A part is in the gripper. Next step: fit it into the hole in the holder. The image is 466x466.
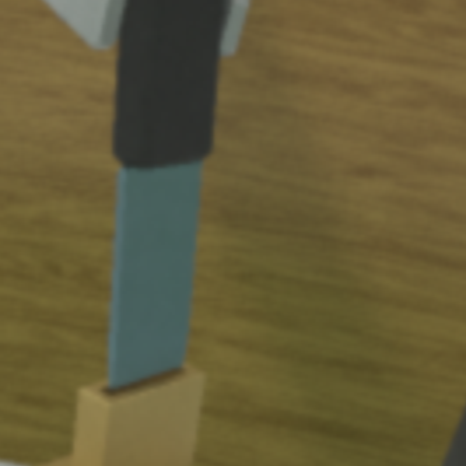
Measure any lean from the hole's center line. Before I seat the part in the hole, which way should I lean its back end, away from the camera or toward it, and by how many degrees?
Toward the camera, by 3 degrees.
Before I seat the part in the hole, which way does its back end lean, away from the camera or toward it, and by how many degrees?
Away from the camera, by 3 degrees.
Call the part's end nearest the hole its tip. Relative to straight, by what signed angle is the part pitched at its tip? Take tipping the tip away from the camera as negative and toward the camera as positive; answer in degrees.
+3°
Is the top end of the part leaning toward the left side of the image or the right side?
Left side
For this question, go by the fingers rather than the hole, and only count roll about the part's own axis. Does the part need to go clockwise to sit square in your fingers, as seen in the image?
Yes
